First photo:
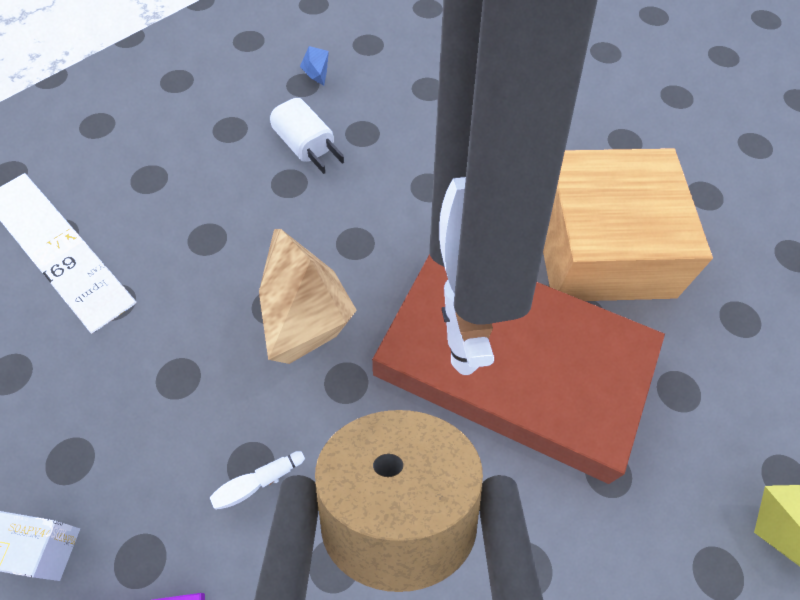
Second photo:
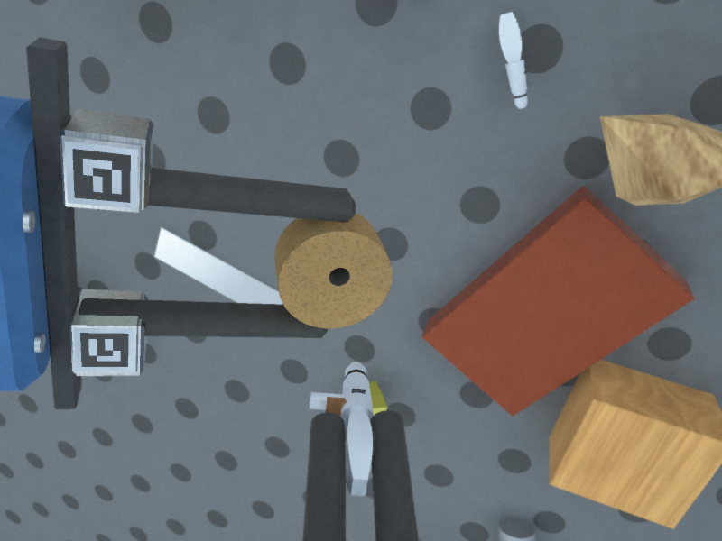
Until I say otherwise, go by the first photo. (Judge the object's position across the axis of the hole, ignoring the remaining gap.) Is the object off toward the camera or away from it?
away

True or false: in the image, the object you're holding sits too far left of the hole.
False

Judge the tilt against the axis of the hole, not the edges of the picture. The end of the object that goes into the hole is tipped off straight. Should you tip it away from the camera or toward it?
toward

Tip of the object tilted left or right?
Right

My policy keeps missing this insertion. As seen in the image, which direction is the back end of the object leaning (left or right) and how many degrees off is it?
Left, 3 degrees
